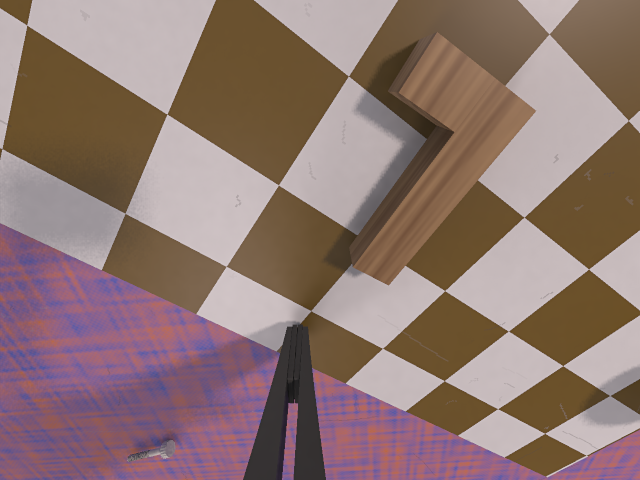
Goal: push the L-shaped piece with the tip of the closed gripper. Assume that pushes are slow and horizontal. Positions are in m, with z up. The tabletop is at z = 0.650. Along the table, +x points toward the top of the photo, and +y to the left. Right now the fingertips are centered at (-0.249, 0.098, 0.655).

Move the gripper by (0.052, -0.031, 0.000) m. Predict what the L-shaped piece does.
It slides along with almost no turn.

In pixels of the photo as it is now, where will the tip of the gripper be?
(367, 242)

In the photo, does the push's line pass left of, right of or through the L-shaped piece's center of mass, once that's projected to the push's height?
Through it
